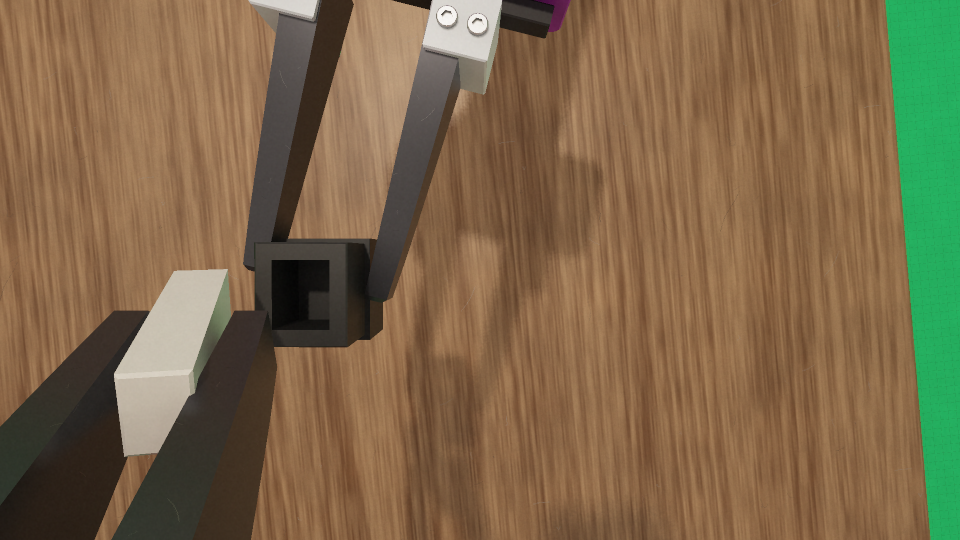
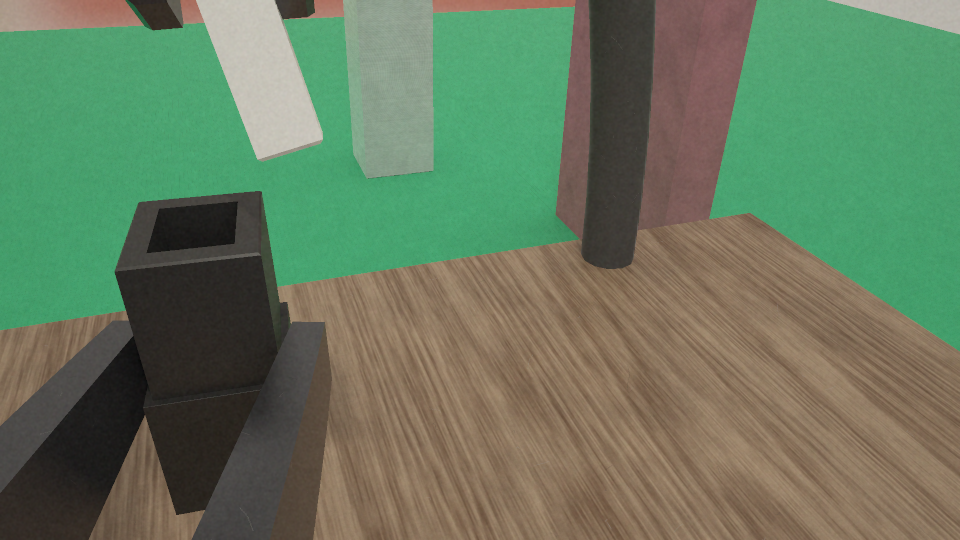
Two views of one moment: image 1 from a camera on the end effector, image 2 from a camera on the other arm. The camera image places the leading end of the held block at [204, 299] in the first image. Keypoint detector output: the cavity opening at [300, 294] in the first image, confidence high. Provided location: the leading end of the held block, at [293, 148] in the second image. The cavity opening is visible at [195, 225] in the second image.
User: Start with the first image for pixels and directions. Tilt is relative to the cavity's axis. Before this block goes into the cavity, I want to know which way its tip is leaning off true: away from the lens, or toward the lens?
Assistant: Away from the lens
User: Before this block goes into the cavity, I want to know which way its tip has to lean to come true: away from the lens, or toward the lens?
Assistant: Toward the lens
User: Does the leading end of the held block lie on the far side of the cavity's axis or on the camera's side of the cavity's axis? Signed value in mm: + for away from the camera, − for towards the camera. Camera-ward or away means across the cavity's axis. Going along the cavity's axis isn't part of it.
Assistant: +18.2
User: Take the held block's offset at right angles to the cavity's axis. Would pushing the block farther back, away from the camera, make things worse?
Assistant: Yes
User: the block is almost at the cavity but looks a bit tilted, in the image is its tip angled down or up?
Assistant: its tip is angled up.
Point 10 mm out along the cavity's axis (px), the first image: [289, 297]
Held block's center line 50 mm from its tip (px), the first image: [162, 402]
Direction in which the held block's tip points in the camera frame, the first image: [-0.23, -0.29, 0.93]
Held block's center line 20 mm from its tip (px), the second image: [250, 32]
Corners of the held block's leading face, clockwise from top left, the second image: [268, 153], [320, 136], [320, 143], [262, 161]
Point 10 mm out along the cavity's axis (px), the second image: [183, 173]
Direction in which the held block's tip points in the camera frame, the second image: [0.27, 0.91, 0.31]
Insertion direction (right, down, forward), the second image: [-0.01, 0.85, 0.52]
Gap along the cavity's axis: 12.8 mm
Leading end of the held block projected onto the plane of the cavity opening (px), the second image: [301, 214]
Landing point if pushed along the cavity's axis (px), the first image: [224, 295]
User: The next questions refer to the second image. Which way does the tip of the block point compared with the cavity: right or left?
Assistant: Right
